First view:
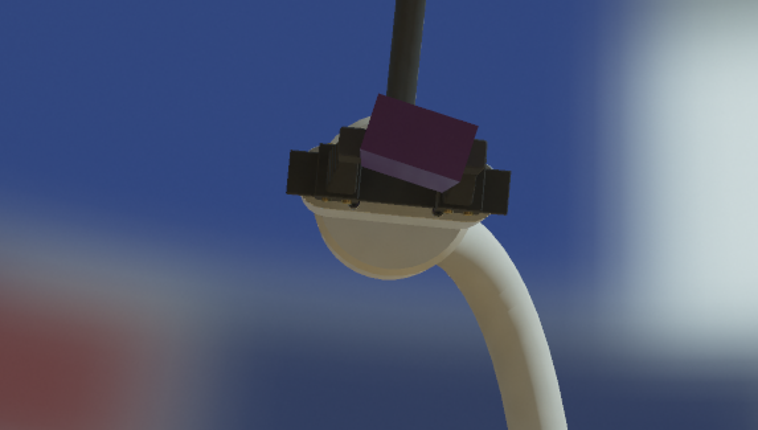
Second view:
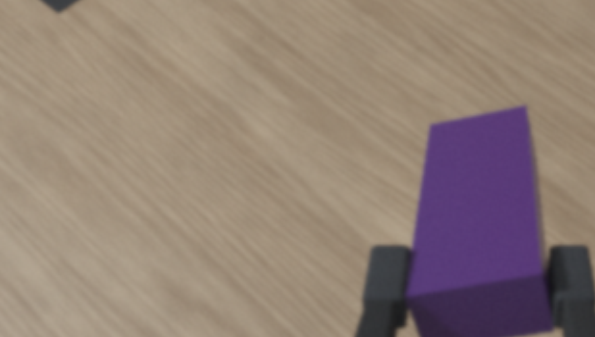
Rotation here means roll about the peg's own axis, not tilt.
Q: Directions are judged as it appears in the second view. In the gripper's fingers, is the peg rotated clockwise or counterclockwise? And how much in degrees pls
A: counterclockwise, 13 degrees

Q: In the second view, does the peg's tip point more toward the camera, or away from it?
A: away
